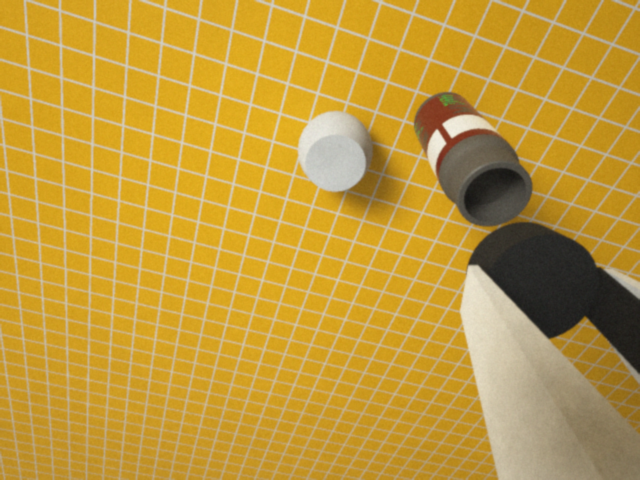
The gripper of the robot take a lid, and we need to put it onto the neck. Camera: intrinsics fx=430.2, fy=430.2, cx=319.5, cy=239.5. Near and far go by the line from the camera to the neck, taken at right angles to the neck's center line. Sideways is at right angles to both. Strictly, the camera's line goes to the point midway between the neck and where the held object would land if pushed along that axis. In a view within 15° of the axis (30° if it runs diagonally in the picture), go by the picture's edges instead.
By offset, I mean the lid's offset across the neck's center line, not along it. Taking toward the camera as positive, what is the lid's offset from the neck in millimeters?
-8 mm
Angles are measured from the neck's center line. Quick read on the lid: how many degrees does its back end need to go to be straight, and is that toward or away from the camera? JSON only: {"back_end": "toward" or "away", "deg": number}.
{"back_end": "away", "deg": 12}
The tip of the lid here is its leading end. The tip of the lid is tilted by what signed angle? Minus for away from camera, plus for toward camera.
-12°
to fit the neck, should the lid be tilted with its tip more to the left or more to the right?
right
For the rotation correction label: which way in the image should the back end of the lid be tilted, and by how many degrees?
Left, 12°
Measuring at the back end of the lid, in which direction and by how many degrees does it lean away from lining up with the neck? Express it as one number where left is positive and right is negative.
-12°
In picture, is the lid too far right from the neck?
No
